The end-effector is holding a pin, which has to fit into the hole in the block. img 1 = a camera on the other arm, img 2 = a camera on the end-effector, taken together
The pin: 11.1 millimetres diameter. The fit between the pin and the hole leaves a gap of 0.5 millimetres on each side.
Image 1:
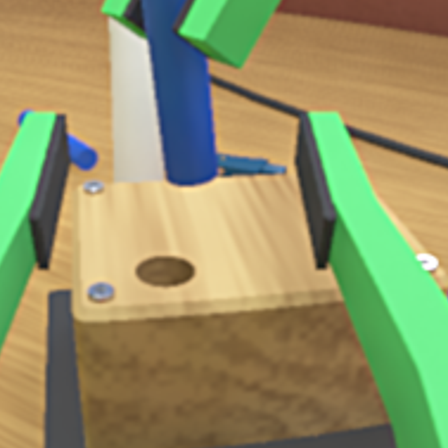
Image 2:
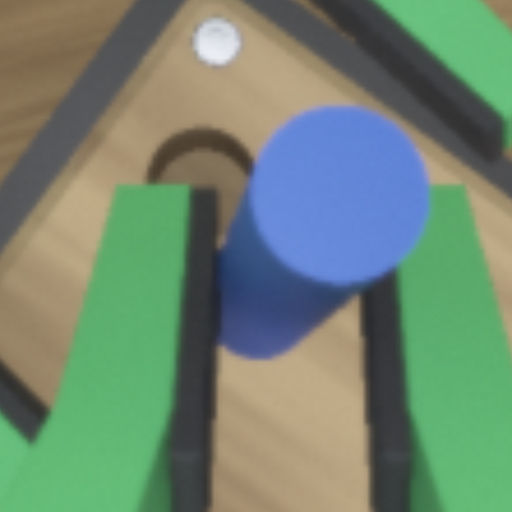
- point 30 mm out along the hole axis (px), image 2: (200, 165)
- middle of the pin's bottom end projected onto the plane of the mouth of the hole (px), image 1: (191, 239)
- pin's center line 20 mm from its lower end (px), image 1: (181, 82)
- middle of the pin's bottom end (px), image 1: (191, 174)
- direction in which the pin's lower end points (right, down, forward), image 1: [0.11, 0.90, 0.42]
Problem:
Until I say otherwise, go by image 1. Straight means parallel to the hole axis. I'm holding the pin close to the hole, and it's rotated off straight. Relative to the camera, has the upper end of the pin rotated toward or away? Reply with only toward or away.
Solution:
toward
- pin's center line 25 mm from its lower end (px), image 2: (280, 274)
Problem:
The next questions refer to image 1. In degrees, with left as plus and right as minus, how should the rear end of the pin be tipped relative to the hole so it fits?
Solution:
-7°
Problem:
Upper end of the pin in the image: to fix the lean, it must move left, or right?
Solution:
right
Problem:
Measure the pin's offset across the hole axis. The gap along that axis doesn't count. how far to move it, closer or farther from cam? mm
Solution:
closer, 13 mm
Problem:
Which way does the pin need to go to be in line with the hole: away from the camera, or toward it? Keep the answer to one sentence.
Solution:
It needs to go toward the camera.
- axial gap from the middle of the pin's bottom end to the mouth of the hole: 15 mm
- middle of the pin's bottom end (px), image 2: (258, 304)
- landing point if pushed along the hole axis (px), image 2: (254, 302)
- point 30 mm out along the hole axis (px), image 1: (164, 128)
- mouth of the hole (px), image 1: (165, 270)
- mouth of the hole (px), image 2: (202, 183)
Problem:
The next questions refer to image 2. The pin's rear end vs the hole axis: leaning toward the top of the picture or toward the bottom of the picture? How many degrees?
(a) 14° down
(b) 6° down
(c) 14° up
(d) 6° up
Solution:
d
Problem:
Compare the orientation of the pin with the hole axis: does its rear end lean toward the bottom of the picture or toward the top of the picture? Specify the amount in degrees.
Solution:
up, 6°
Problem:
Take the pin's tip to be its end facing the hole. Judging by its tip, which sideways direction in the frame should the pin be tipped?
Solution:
Right
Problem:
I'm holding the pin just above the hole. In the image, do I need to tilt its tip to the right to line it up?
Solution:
Yes
